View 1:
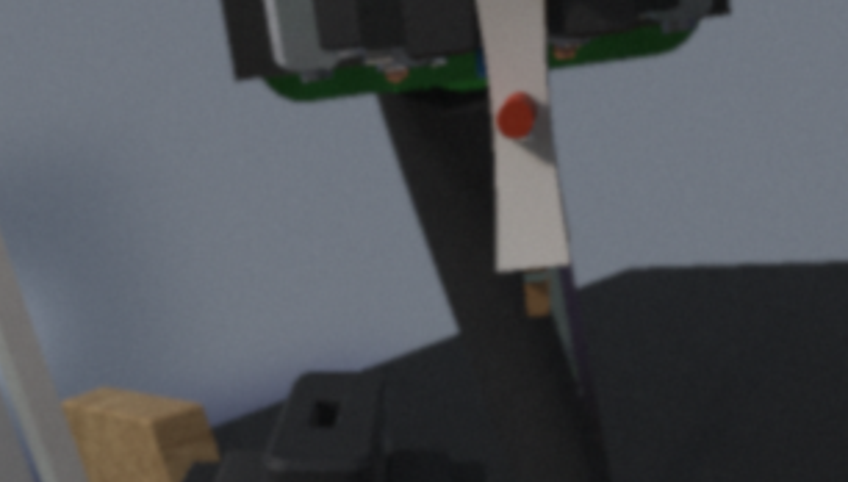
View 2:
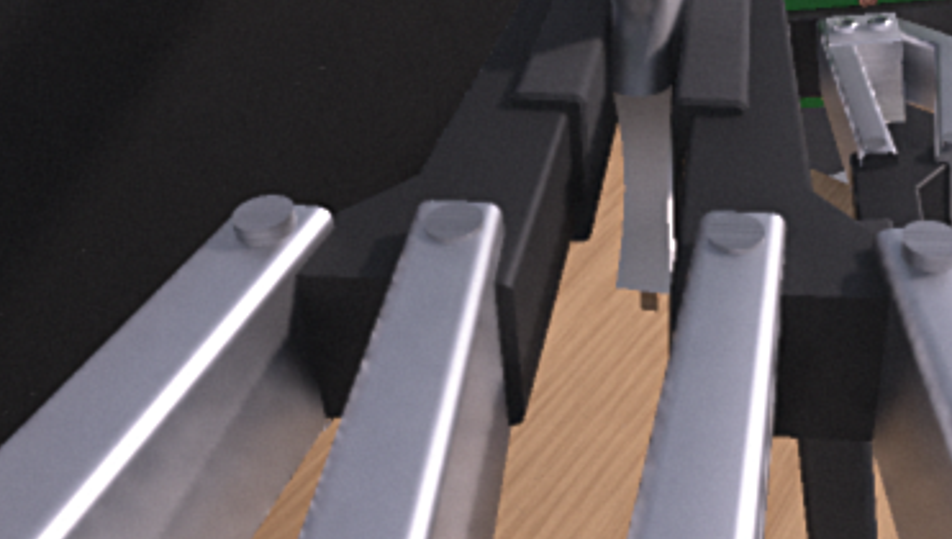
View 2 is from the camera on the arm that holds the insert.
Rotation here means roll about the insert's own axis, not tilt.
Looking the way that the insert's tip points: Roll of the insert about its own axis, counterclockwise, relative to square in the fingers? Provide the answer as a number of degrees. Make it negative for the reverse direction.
-6.5
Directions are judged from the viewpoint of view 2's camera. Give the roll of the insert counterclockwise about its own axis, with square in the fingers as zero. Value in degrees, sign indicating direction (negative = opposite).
-6.5
